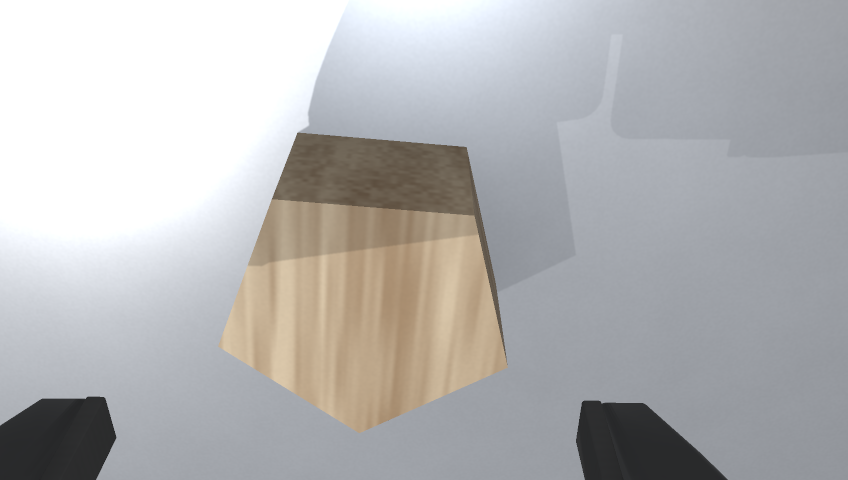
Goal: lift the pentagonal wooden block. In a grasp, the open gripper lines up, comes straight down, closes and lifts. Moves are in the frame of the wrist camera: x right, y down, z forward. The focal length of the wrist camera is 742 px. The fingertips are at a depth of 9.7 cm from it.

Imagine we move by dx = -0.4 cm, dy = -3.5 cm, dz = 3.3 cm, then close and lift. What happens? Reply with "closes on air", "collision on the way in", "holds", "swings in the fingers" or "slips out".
holds

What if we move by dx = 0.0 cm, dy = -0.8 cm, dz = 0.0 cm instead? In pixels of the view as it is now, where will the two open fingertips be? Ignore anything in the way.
(112, 355) and (578, 359)

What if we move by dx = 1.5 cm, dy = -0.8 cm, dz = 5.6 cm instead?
(299, 313) and (595, 315)

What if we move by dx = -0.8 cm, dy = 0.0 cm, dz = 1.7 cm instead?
(108, 390) and (506, 393)
